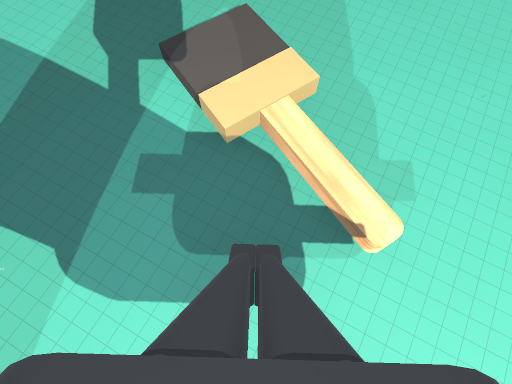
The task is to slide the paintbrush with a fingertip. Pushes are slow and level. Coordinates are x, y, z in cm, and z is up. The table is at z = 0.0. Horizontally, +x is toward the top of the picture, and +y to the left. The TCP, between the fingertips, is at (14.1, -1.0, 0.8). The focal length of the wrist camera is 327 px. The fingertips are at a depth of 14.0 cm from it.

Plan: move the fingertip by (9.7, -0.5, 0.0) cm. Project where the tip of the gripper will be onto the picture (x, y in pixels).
(265, 85)

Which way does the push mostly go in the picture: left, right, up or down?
up

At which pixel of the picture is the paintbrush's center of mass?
(263, 98)

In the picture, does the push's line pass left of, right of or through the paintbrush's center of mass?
Through it

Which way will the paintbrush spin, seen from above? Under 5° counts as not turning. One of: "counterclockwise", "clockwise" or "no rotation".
no rotation
